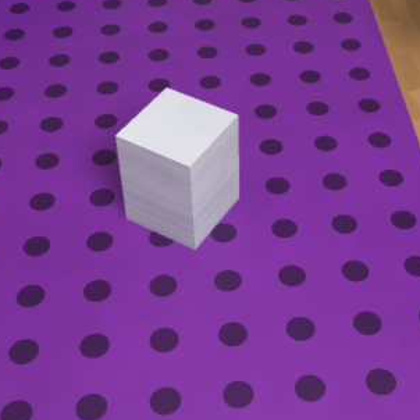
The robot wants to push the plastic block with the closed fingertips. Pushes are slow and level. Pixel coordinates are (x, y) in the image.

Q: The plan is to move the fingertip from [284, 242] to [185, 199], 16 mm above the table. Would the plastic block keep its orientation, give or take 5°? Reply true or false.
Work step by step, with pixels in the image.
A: In the image, it goes mostly left.
The center of mass is at [180, 168]. Projected to the push's height, it's at [181, 183].
The push's line passes below the center of mass.
Pushing left, below the center of mass, turns it clockwise.
Answer: false
